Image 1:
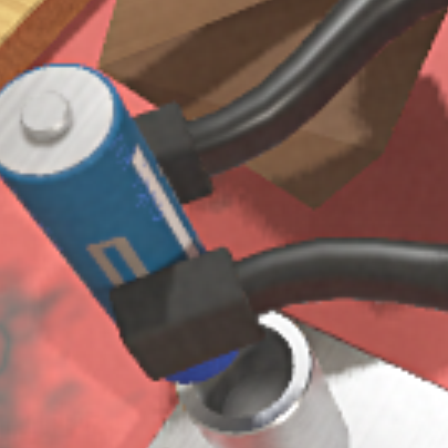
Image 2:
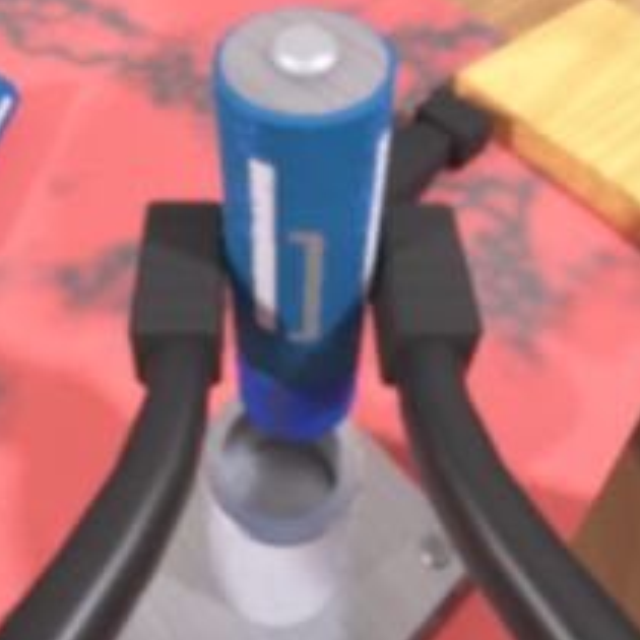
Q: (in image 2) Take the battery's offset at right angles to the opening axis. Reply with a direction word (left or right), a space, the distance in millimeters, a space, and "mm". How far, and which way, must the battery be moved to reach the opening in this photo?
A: left 1.3 mm
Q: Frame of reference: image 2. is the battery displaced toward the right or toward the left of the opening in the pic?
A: toward the right
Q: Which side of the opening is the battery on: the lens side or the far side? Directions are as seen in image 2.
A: the far side
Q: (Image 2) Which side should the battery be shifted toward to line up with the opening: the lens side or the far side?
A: the lens side
